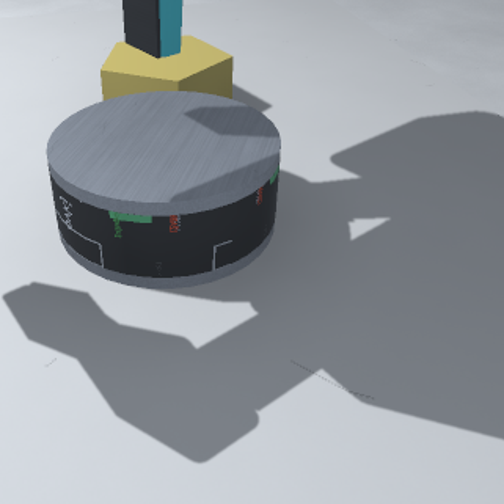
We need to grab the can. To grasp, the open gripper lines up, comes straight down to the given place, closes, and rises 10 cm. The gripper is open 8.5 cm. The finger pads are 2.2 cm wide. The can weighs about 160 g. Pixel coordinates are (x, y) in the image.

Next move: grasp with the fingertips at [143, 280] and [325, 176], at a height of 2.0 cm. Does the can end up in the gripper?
No.
